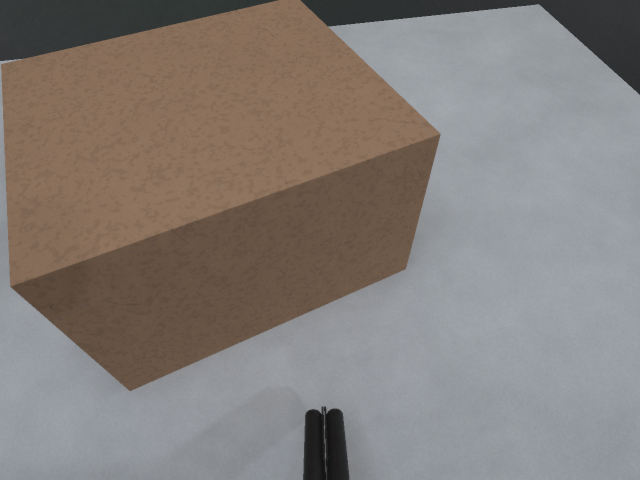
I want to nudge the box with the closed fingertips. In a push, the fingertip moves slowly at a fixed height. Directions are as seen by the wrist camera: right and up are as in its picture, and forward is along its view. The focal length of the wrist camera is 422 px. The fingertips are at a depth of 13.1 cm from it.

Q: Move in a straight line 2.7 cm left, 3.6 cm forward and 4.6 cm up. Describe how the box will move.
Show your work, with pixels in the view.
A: The push goes from [324, 420] to [255, 263].
In the view, it goes mostly up.
The center of mass is at [220, 175]. Projected to the push's height, it's at [230, 211].
The push's line passes through the center of mass.
Pushing up, through the center of mass, slides it with almost no turn.
Answer: It slides along with almost no turn.

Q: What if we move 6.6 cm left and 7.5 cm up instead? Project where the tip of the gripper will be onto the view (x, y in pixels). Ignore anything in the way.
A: [111, 177]

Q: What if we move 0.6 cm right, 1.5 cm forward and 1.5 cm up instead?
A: [342, 358]
